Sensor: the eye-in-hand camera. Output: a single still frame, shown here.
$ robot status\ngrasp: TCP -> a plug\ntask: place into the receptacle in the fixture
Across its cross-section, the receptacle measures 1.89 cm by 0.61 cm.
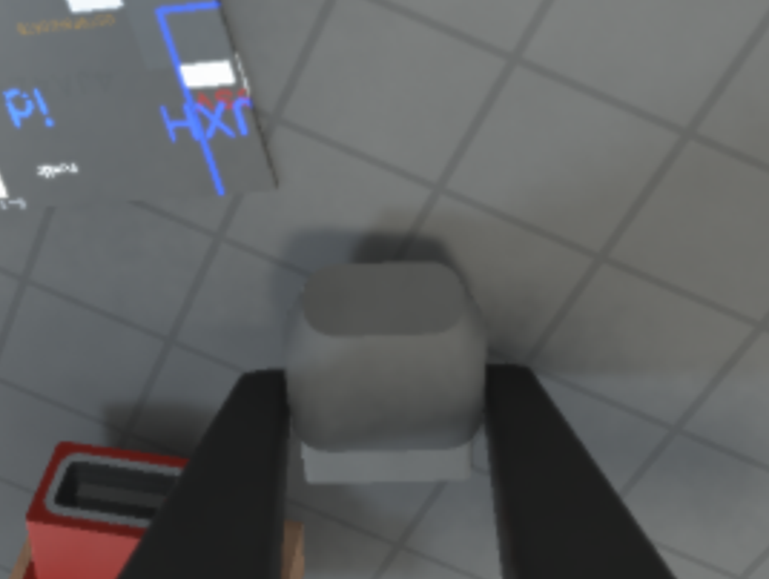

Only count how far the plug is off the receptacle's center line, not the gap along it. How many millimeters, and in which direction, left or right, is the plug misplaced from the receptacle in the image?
28.3 mm, right
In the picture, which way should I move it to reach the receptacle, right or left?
left
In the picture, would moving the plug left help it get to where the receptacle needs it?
Yes
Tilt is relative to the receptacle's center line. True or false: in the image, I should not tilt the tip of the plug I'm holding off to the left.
False
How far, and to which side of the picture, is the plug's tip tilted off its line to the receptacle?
3° to the right
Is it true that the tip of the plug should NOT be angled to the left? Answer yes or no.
no
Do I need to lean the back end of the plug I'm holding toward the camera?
No.
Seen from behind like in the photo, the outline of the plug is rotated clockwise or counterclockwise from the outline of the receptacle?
counterclockwise
